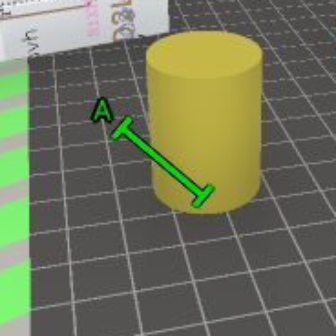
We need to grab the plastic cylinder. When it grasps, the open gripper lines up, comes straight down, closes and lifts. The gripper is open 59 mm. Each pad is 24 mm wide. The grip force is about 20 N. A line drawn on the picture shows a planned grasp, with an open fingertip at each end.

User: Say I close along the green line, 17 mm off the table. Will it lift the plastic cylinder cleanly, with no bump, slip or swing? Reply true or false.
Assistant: true
